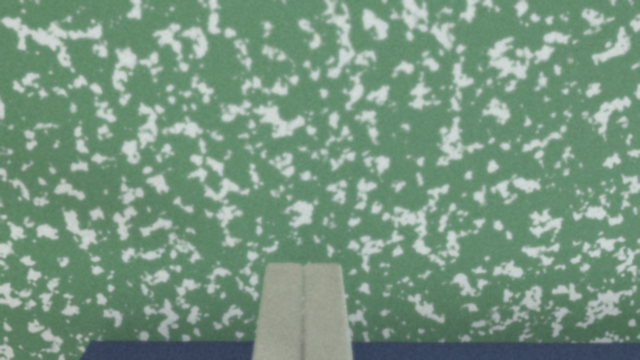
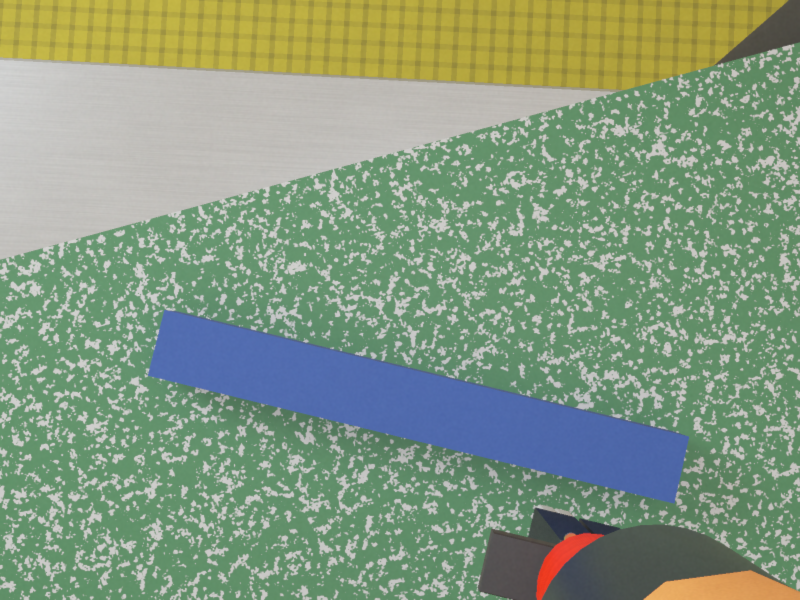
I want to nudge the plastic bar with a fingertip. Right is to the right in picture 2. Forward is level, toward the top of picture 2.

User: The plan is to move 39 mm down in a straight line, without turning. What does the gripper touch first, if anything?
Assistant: The table
